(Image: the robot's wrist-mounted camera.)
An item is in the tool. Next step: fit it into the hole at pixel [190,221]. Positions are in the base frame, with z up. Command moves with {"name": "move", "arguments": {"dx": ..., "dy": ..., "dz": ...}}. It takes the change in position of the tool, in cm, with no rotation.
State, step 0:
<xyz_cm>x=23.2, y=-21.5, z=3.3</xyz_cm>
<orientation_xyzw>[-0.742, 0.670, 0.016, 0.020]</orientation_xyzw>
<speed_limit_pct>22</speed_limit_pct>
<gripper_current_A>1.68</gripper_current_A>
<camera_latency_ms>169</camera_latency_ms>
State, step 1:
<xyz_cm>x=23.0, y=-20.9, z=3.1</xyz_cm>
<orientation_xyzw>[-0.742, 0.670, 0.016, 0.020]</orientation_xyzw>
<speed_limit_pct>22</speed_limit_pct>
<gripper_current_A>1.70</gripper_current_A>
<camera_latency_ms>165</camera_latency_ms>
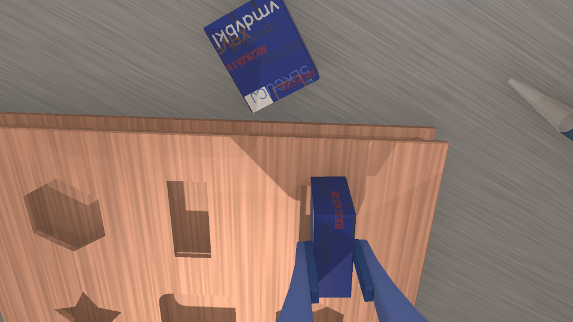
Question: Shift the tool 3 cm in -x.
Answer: {"name": "move", "arguments": {"dx": -3.0, "dy": 0.0, "dz": 0.0}}
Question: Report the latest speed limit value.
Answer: 22%
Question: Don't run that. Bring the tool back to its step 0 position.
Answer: {"name": "move", "arguments": {"dx": 0.2, "dy": -0.6, "dz": 0.2}}
